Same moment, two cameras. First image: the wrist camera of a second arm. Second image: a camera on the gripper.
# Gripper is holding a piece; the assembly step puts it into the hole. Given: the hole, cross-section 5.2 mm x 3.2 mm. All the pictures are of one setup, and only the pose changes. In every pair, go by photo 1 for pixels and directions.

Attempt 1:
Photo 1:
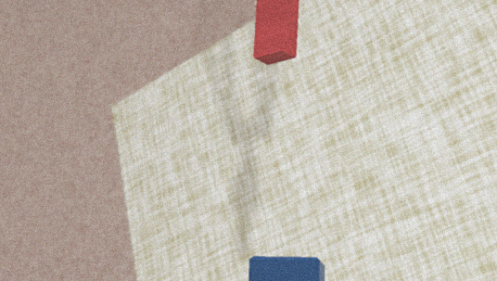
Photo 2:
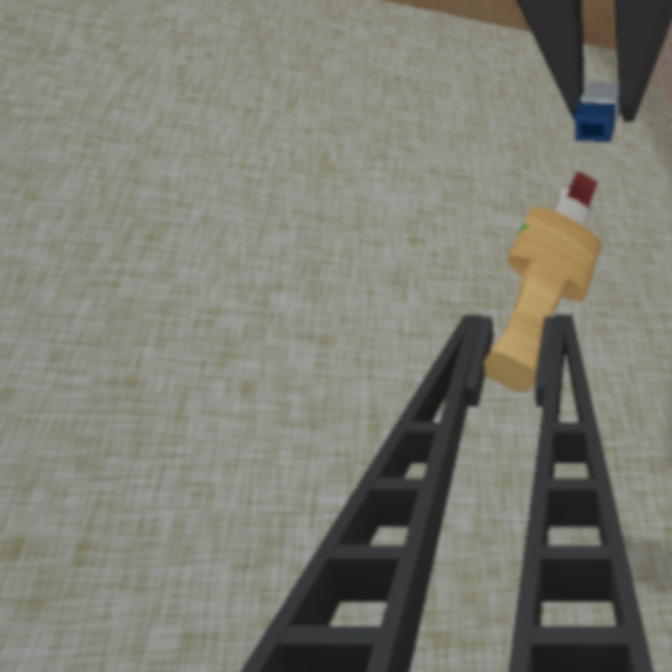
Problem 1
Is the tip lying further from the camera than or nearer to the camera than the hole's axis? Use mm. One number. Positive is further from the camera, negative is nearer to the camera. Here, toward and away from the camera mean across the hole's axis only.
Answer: 0.1

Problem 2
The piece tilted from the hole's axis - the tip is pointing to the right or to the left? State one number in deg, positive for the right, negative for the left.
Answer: -1.0

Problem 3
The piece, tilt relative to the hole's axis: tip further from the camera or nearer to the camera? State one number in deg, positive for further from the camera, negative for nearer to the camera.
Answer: 0.2

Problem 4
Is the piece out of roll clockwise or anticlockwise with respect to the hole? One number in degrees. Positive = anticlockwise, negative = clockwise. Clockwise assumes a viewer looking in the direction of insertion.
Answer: -28.7
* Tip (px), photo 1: (274, 58)
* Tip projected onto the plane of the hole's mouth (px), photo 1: (267, 258)

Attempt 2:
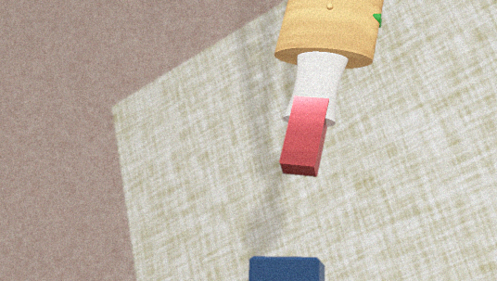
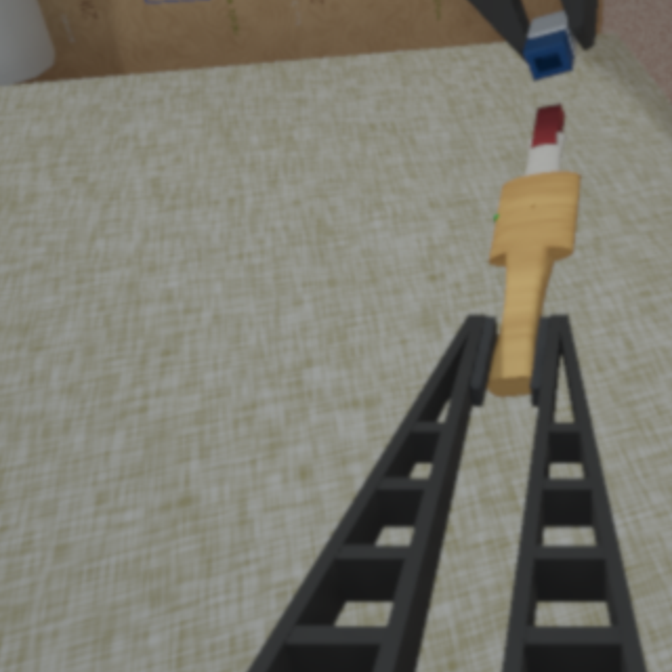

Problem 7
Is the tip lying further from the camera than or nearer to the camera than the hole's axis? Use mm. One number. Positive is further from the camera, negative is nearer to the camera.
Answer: 5.1

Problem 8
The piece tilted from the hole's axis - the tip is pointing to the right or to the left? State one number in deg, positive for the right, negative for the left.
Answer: -9.4

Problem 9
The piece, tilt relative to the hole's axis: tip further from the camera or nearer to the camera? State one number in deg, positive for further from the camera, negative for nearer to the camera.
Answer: -15.5

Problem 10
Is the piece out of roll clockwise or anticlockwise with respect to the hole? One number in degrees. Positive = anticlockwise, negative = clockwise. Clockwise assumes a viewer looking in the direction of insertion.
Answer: -1.5
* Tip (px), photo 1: (298, 170)
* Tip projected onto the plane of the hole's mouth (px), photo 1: (295, 263)

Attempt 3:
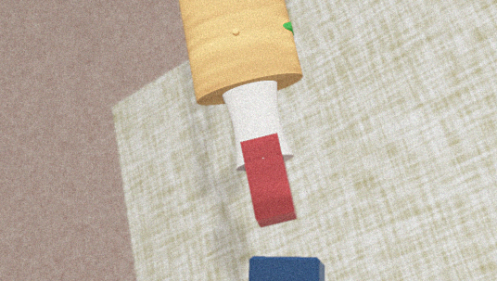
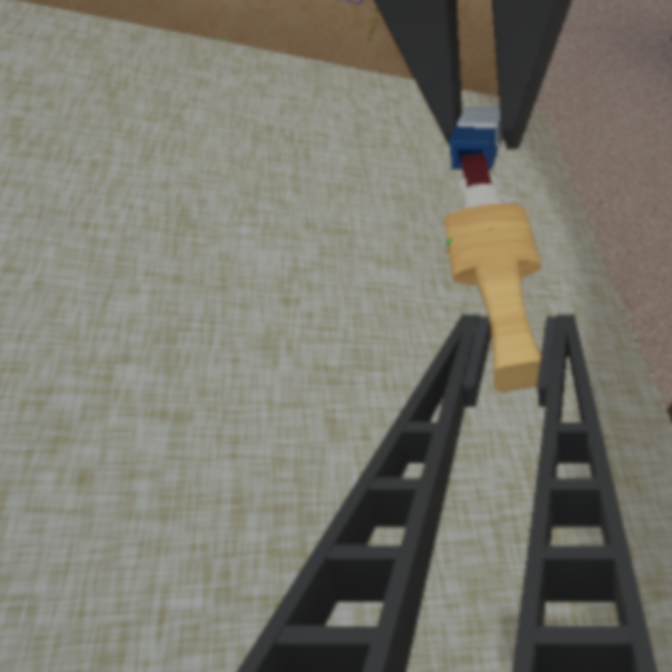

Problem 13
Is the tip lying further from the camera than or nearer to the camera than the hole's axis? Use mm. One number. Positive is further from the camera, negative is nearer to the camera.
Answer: -0.7

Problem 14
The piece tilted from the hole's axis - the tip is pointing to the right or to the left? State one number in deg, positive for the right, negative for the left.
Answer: 13.0

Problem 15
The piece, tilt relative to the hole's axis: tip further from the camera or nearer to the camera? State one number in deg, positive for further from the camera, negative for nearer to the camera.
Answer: -11.9

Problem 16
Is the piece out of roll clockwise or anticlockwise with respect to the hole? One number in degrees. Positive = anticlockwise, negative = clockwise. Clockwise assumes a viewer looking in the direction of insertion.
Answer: 1.5
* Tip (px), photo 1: (276, 219)
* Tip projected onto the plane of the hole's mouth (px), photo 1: (275, 258)
